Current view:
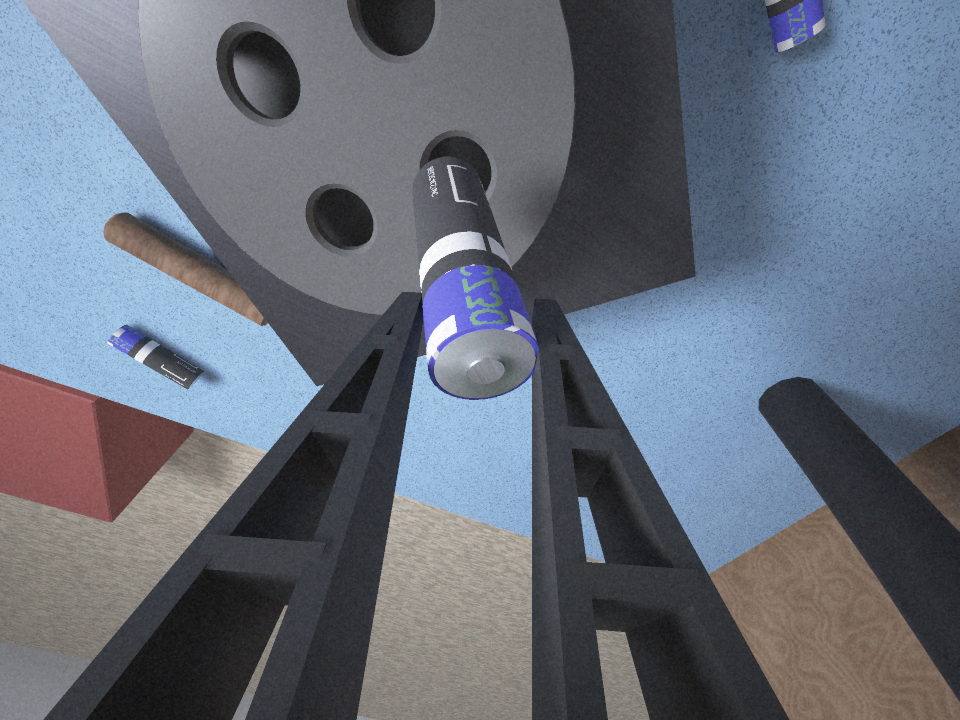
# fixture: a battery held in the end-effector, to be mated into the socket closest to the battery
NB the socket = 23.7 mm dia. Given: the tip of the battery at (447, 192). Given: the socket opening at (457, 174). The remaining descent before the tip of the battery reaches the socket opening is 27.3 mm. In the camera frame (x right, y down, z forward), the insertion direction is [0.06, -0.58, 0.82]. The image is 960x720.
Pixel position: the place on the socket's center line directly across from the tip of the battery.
(448, 193)
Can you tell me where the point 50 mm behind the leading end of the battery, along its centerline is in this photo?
(470, 298)
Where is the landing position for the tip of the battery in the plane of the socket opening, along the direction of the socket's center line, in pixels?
(457, 174)
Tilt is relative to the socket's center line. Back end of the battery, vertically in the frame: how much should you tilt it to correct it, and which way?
13°, up
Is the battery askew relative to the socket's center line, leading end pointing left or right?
left
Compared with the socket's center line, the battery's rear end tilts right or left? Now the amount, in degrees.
right, 12°
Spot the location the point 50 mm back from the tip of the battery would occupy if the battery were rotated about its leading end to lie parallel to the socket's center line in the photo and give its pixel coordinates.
(416, 252)
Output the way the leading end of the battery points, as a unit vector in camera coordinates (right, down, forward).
[-0.15, -0.73, 0.66]
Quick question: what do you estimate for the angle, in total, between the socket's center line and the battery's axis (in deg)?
18°
